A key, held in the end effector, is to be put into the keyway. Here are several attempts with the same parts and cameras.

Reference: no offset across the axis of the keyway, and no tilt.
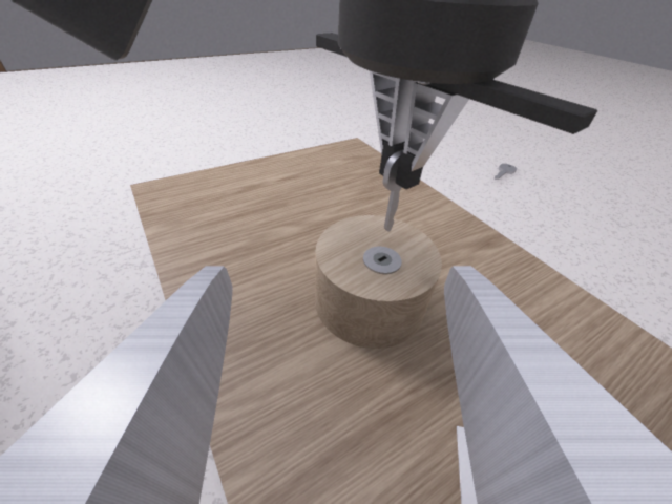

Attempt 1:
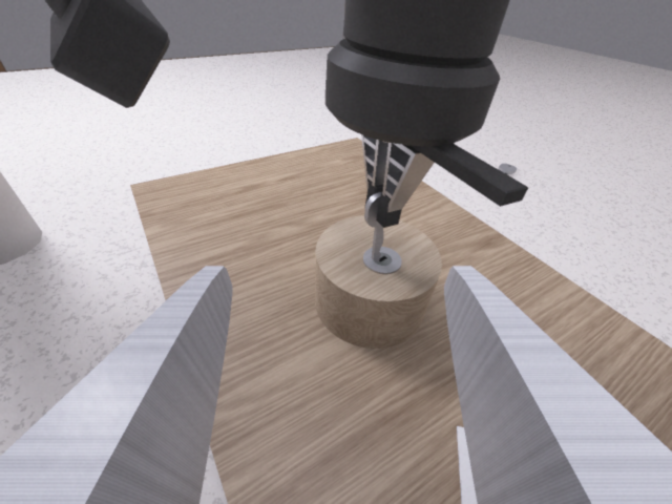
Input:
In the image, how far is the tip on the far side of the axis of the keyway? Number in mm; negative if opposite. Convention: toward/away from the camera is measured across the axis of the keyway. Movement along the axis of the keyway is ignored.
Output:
-3.7

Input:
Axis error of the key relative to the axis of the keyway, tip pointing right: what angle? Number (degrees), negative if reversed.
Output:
+3

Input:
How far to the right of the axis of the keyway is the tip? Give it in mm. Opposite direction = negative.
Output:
-3.7

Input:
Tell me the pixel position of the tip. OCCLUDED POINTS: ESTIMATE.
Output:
(376, 261)

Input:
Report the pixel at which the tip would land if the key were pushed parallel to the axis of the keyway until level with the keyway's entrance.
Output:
(375, 261)

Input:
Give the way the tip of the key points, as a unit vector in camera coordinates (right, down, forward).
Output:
[-0.01, 0.76, 0.65]

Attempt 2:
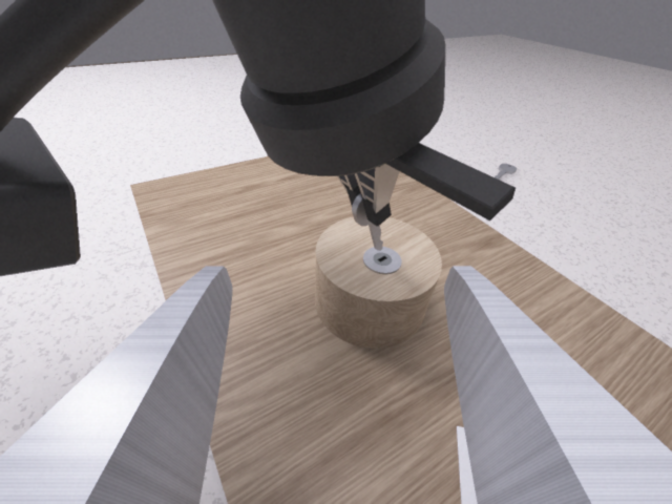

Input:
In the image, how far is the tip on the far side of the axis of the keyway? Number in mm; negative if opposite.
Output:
-4.3

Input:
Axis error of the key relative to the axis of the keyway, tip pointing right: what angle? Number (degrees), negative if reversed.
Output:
+13

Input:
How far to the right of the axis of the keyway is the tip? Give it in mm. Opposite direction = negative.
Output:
-2.7

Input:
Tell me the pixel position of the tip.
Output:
(380, 248)

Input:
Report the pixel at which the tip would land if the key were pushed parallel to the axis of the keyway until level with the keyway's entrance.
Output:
(377, 262)

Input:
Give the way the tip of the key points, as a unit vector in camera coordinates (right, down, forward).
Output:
[0.23, 0.56, 0.80]

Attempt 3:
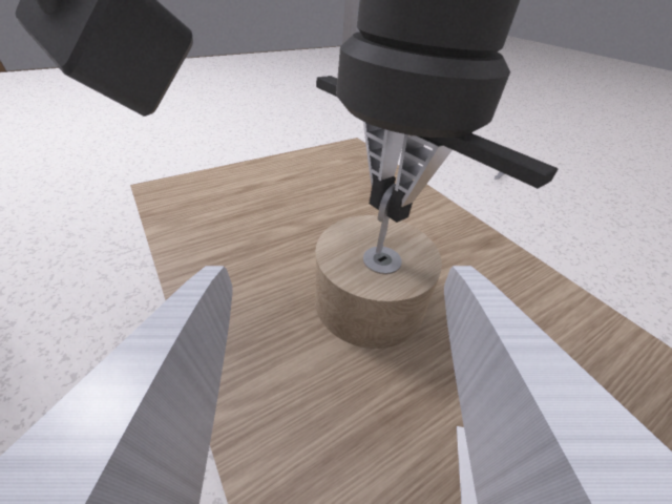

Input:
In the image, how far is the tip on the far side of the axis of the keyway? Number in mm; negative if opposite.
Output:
+2.3

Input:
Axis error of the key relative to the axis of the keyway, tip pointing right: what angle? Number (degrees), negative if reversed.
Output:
-1

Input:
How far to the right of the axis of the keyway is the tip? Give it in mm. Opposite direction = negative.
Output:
-3.0

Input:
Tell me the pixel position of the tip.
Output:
(378, 253)

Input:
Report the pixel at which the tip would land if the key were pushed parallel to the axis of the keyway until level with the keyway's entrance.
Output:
(378, 255)

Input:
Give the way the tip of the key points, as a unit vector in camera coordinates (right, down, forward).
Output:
[-0.07, 0.72, 0.69]
